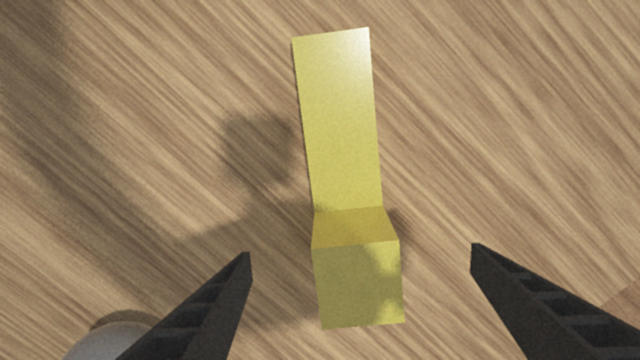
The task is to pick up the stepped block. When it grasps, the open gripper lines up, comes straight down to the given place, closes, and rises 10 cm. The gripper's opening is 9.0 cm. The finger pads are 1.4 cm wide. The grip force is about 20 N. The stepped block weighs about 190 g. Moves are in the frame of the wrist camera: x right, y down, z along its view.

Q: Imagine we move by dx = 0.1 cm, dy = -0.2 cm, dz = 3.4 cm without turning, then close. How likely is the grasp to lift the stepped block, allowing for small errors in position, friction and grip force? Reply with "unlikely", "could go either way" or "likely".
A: could go either way

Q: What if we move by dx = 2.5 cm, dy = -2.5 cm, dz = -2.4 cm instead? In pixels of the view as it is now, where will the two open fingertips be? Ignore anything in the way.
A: (309, 211) and (573, 200)

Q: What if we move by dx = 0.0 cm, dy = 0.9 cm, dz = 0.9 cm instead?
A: (255, 280) and (461, 273)

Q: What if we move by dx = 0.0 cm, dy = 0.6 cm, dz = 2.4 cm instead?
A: (261, 266) and (448, 259)

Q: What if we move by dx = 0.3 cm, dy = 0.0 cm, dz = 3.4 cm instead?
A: (270, 250) and (448, 243)

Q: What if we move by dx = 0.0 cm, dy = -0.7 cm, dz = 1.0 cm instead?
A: (255, 244) and (460, 236)

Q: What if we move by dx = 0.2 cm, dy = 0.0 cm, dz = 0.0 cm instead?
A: (257, 266) and (476, 258)

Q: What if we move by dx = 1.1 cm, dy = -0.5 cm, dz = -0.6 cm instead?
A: (276, 257) and (504, 249)

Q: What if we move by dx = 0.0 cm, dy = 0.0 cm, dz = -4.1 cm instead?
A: (225, 298) and (528, 288)
